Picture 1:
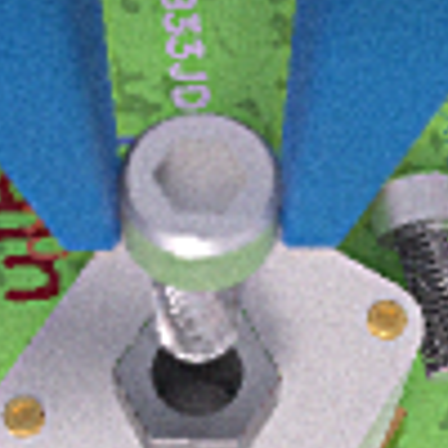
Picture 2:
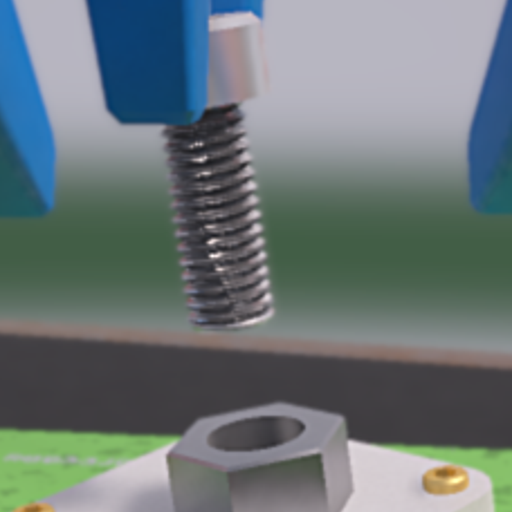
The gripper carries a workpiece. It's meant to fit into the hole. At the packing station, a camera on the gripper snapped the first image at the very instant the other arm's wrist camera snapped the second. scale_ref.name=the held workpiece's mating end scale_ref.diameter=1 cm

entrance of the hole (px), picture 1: (197, 372)
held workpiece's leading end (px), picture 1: (197, 322)
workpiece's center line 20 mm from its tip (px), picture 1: (199, 242)
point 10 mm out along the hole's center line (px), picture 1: (197, 340)
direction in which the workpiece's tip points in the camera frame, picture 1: [-0.01, 0.41, 0.91]
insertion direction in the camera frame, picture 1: [0.00, 0.41, 0.91]
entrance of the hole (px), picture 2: (255, 433)
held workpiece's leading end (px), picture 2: (232, 320)
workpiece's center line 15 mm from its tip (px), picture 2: (212, 189)
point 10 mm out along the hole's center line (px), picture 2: (243, 349)
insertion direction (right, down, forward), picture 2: [0.14, 0.96, 0.23]
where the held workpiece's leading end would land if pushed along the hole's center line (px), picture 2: (248, 433)
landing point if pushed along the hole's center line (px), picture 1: (197, 366)

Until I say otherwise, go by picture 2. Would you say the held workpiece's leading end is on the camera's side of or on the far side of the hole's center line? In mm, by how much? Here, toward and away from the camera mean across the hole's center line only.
0 mm

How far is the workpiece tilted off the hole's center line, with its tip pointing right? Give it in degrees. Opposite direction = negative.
0
